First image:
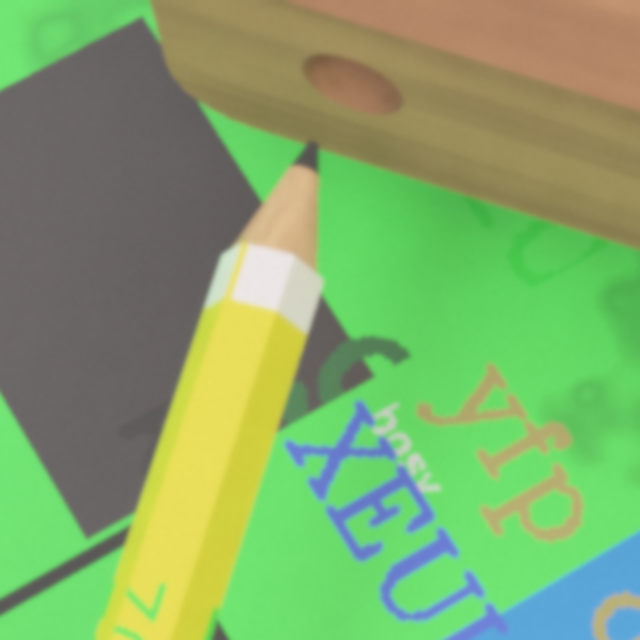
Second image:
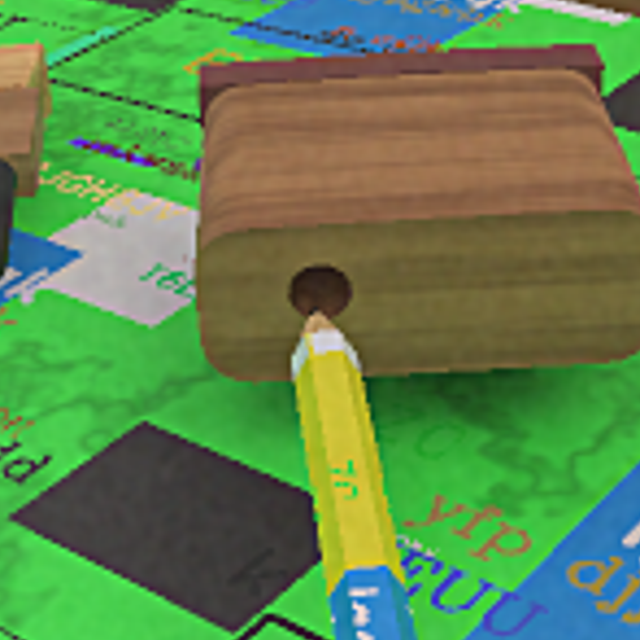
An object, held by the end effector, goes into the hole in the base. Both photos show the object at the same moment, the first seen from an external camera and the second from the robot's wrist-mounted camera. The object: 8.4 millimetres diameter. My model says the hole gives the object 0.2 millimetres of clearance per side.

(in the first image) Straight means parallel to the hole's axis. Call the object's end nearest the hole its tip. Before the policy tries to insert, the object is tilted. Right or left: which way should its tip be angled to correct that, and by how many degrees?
Right, 4 degrees
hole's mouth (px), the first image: [352, 85]
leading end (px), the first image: [313, 143]
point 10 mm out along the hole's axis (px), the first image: [309, 189]
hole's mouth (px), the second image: [320, 292]
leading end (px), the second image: [314, 310]
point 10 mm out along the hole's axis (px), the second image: [322, 331]
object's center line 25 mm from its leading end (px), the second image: [334, 416]
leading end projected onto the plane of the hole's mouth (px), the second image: [313, 286]
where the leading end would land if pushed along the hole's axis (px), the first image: [341, 75]
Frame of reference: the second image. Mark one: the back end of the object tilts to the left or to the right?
right
